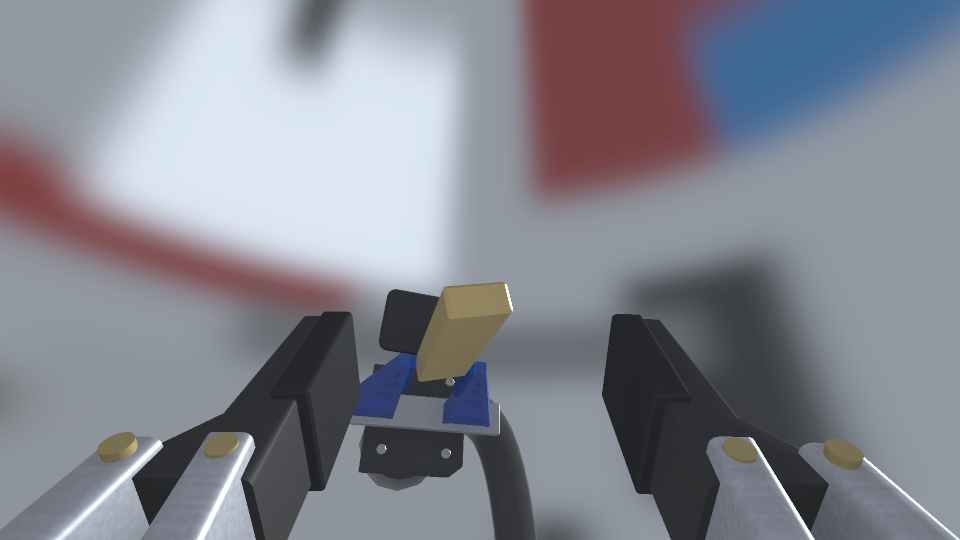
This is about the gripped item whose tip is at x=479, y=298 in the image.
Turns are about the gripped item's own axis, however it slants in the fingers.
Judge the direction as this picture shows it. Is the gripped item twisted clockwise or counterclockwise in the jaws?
Counterclockwise

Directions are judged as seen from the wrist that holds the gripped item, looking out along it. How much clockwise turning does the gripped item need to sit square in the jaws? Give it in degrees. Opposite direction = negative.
-14

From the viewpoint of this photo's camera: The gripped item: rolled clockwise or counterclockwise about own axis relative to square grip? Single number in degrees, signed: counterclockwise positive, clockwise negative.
14
